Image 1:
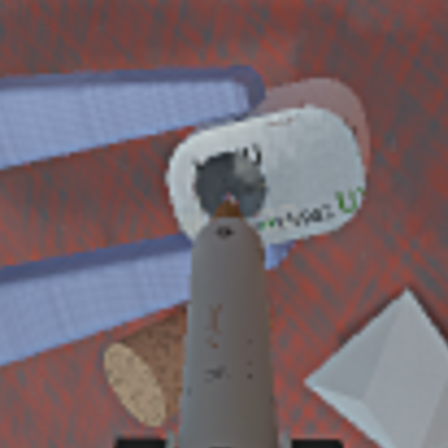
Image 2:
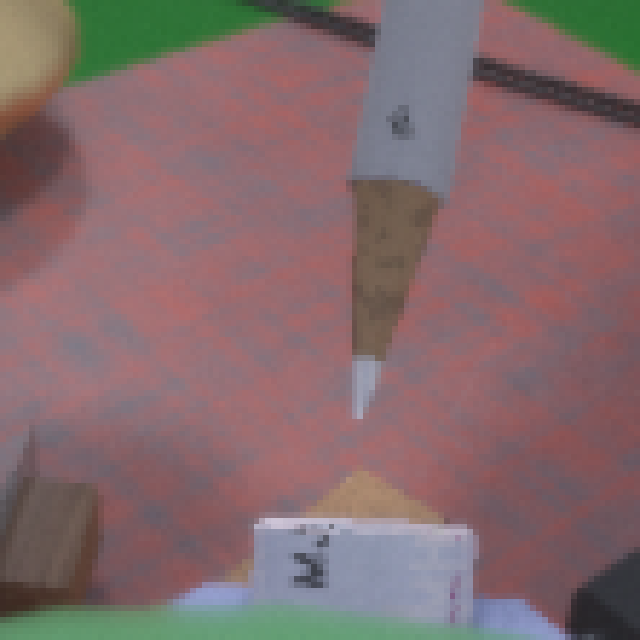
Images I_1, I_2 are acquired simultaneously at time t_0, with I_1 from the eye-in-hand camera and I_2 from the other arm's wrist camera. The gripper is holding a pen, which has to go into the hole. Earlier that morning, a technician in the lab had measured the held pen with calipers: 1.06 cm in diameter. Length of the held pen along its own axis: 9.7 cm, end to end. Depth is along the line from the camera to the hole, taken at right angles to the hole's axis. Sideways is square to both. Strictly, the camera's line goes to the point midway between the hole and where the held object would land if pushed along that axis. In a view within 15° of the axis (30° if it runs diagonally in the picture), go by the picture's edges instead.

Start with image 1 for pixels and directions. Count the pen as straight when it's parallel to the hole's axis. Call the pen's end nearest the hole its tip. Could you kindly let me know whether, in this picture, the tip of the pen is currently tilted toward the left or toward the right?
The tip is tilted toward the left.
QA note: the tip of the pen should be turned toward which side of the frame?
Right
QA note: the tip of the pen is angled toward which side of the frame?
Left
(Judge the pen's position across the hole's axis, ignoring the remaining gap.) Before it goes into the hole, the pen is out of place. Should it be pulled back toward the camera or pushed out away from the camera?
Pushed out
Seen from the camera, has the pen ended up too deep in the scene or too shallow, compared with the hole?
Too shallow
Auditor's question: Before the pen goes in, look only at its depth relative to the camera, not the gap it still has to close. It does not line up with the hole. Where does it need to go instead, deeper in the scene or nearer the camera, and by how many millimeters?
Deeper in the scene, 1.7 mm
